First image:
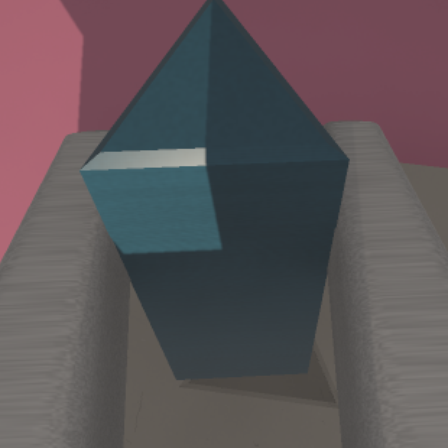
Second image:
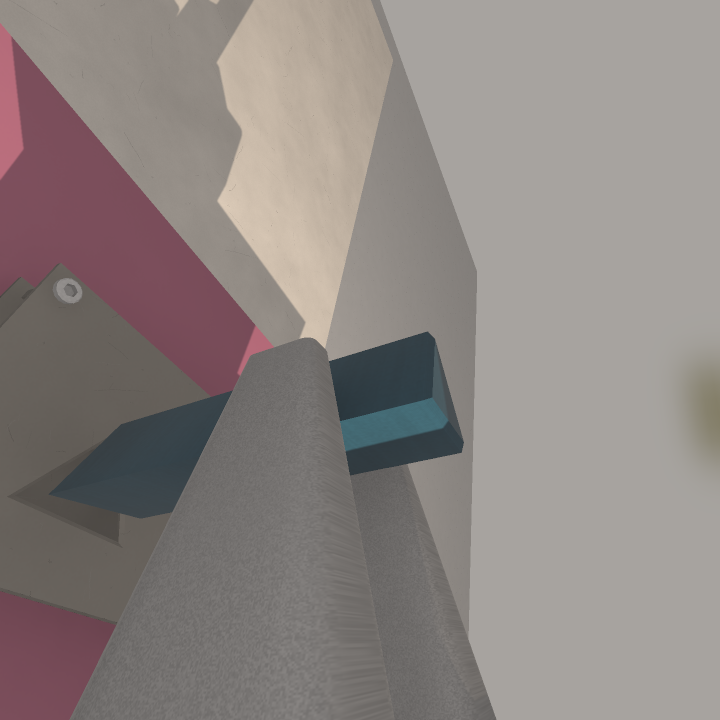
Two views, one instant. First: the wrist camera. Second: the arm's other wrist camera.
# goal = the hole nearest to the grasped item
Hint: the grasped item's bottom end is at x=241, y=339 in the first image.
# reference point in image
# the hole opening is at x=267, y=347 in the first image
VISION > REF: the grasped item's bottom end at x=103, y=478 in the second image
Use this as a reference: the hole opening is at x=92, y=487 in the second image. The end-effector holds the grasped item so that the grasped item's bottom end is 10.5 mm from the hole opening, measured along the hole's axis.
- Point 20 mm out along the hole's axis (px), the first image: x=265, y=341
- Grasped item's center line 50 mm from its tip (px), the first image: x=230, y=243
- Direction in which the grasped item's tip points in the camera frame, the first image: [-0.01, 0.55, 0.84]
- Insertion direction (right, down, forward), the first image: [0.01, 0.38, 0.93]
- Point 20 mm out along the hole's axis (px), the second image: x=143, y=488
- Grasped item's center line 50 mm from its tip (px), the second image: x=271, y=436
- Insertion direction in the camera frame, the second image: [-0.89, 0.11, 0.44]
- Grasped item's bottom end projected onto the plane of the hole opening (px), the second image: x=77, y=478
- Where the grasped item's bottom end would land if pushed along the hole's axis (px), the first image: x=243, y=343

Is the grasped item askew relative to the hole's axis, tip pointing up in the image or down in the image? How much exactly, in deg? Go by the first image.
Down, 11°

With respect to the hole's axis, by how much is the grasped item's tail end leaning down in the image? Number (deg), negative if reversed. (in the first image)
-11

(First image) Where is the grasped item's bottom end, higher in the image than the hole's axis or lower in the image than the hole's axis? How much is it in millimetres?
Higher, 1 mm

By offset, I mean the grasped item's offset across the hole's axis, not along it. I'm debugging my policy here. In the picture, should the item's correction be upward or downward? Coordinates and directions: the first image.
Downward

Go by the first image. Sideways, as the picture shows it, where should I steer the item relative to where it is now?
Further right

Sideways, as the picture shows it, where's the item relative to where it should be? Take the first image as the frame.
Too far left

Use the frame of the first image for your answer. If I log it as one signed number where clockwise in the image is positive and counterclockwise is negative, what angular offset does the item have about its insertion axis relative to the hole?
-10°

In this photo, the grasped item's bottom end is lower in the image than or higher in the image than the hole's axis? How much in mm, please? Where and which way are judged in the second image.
Higher, 2 mm

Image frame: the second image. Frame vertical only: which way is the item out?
Toward the top
